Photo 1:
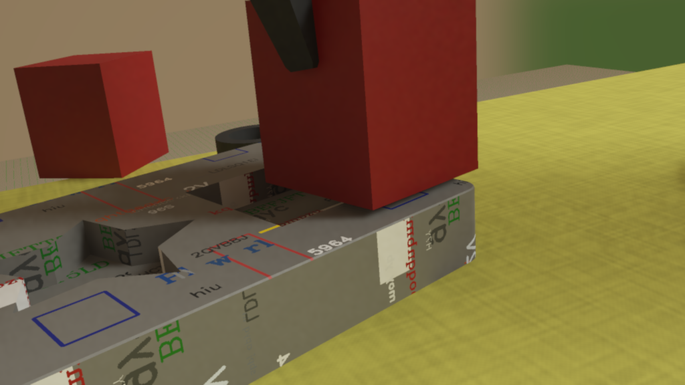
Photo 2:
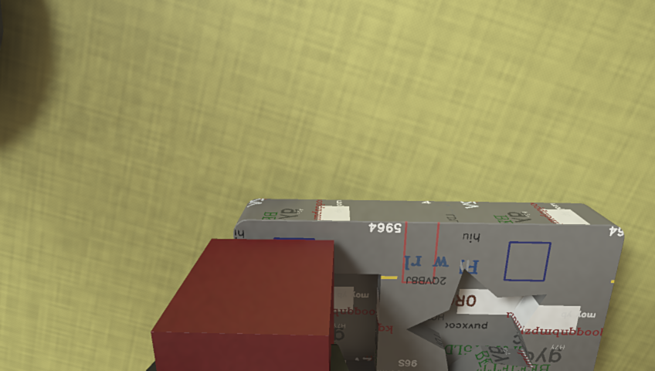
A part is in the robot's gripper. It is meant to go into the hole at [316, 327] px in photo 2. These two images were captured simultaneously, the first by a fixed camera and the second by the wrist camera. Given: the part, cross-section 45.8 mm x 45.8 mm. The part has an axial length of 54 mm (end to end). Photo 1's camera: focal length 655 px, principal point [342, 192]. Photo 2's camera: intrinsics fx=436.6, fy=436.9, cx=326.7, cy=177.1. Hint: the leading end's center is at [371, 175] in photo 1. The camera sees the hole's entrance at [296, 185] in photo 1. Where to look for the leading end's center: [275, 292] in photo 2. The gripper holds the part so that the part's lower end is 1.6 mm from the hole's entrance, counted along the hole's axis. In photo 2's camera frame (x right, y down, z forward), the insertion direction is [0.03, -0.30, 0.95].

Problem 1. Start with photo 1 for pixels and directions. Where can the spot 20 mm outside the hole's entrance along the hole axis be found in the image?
[289, 121]

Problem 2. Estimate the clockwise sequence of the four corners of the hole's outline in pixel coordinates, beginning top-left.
[185, 192], [306, 155], [410, 177], [282, 226]

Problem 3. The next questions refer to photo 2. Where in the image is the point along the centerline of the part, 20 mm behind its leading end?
[266, 325]

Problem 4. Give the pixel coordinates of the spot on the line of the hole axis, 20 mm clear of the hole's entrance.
[314, 362]

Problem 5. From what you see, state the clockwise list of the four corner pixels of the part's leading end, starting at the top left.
[211, 238], [334, 240], [334, 343], [221, 340]

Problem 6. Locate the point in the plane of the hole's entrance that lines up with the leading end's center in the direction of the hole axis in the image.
[275, 290]

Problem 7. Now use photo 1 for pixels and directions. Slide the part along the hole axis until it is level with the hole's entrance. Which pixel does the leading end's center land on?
[371, 180]

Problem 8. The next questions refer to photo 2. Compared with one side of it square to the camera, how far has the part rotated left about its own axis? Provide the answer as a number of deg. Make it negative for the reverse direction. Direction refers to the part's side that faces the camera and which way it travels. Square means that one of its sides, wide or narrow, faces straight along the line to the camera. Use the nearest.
+15.6

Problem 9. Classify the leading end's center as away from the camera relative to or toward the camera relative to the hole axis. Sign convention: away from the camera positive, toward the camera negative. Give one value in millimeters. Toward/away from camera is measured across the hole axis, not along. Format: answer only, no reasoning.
-14.1

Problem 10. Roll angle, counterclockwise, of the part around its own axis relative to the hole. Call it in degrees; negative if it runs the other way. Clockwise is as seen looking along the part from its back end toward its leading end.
+0.6

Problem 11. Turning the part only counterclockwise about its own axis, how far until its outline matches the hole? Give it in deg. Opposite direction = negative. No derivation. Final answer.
-0.6

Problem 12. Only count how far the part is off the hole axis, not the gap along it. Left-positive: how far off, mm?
18.4 mm

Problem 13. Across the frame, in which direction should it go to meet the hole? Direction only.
right
